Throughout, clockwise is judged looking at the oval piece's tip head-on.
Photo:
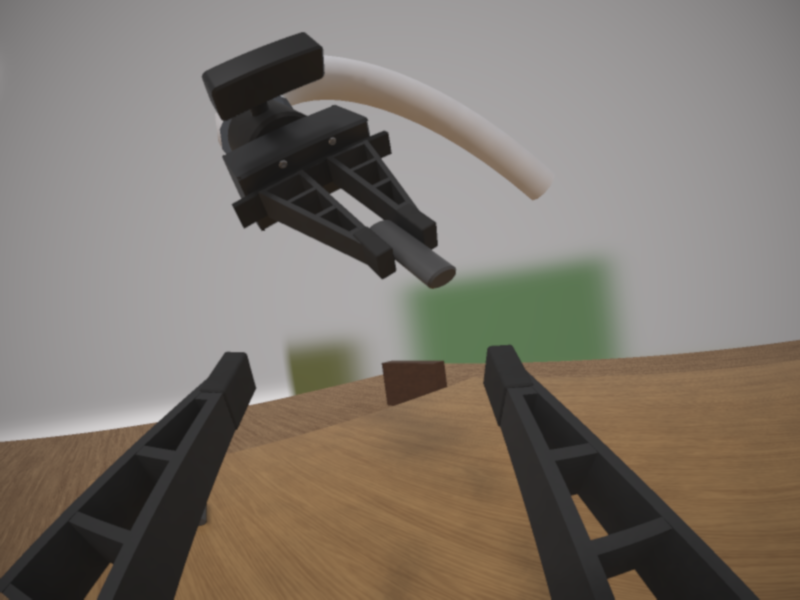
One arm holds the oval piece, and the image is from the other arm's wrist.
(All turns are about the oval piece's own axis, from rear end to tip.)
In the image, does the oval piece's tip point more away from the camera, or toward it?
toward

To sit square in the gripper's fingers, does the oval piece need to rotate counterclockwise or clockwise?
counterclockwise

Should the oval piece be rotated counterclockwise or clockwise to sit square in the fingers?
counterclockwise
